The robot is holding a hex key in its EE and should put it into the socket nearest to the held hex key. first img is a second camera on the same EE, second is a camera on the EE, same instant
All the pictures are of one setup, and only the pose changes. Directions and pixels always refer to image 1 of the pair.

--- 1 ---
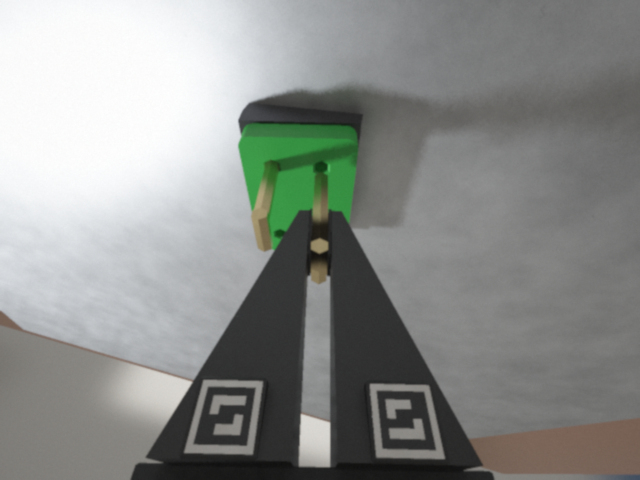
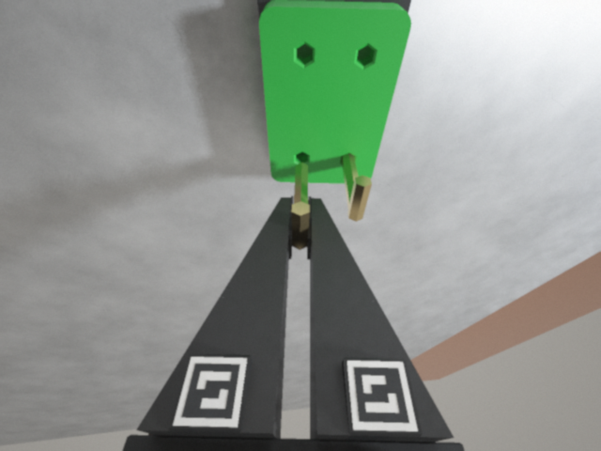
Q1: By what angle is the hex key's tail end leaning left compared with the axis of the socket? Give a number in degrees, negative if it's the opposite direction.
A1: 0.0
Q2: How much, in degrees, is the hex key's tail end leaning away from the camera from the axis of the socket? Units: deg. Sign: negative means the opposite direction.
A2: 0.0
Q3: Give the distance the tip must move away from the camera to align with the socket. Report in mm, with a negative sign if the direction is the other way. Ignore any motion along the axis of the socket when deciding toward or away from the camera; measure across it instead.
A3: 0.0
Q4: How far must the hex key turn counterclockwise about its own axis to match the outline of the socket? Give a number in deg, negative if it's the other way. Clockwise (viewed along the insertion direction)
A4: 0.0
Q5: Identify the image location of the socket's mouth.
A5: (321, 168)
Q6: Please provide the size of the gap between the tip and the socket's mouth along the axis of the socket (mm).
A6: 9.3

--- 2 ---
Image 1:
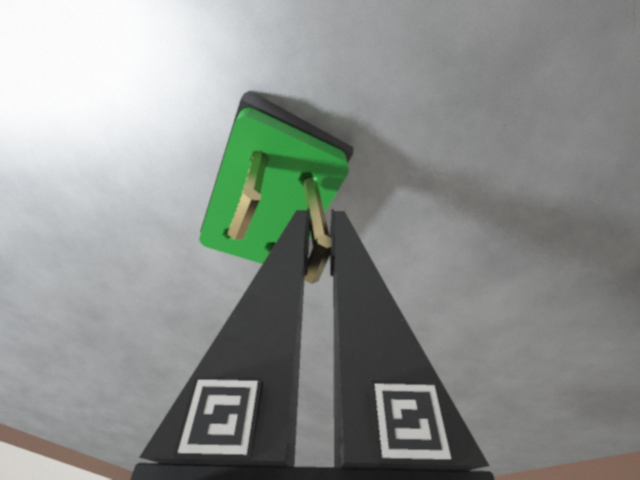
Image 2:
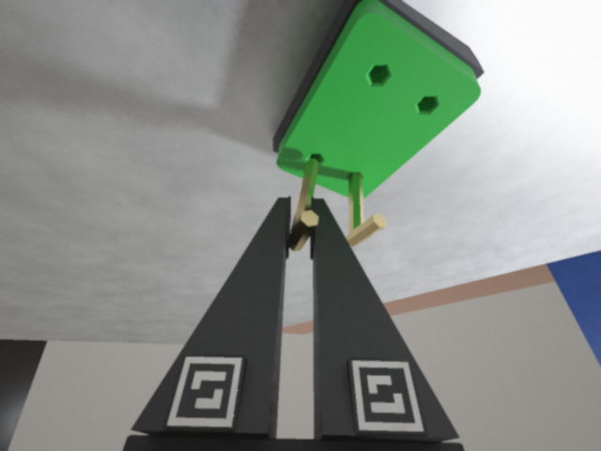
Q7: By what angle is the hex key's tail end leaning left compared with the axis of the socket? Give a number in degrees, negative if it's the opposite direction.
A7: -3.7
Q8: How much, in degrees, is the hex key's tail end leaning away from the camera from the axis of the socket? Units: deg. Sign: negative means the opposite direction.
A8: 2.3
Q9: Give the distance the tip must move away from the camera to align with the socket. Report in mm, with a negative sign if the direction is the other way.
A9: -0.9
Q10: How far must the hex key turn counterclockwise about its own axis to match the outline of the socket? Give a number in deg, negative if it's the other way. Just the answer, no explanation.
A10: -9.7
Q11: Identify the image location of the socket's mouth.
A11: (307, 179)
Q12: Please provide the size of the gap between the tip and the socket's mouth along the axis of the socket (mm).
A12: 4.1

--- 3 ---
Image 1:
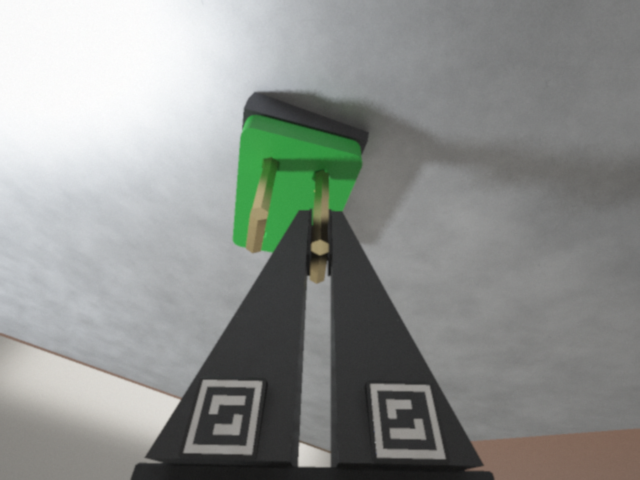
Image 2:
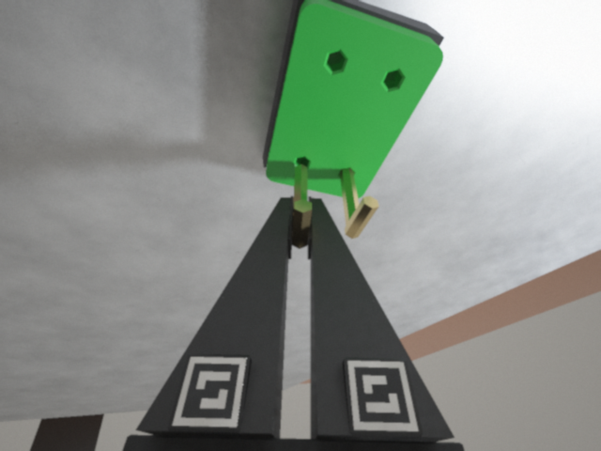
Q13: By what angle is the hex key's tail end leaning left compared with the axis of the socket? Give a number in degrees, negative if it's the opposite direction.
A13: 0.6
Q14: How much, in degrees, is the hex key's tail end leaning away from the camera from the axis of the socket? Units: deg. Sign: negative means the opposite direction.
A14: 2.8
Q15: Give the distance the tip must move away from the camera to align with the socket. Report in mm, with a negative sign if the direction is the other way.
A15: 2.7
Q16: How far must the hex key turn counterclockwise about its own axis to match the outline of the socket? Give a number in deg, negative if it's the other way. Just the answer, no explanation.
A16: -11.4
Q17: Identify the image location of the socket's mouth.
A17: (320, 177)
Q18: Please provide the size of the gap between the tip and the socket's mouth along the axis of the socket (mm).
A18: 2.6

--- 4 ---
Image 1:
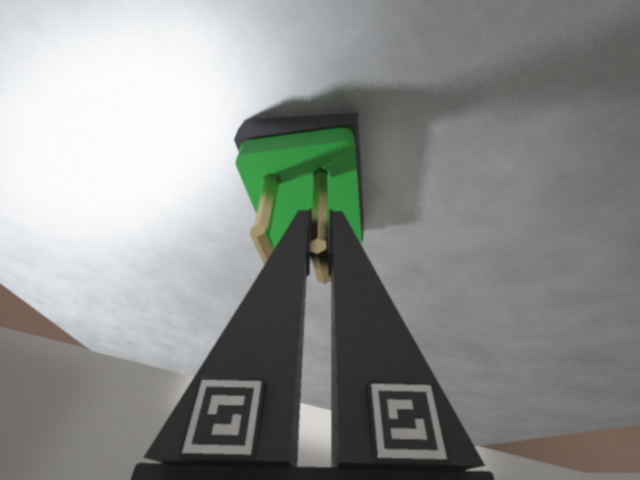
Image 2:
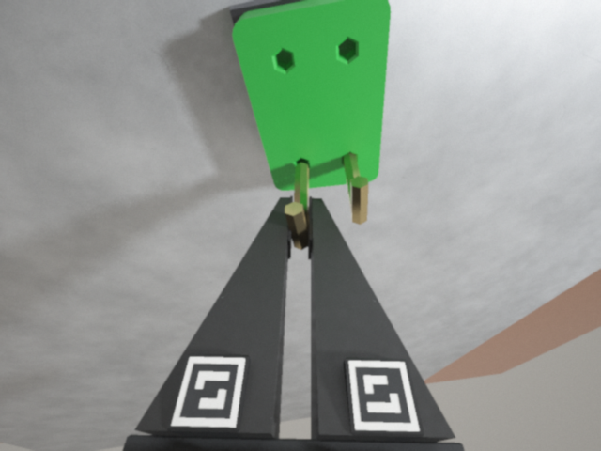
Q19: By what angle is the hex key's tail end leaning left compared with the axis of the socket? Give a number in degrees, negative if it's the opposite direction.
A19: 0.0
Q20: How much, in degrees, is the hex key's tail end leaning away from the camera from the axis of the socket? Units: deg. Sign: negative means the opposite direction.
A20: 0.0
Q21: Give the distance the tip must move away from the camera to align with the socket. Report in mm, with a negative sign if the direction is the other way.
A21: 0.0
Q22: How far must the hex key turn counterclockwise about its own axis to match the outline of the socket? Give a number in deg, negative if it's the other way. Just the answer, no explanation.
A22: 0.0
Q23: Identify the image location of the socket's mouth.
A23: (321, 174)
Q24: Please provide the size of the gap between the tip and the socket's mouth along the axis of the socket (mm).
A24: 2.8
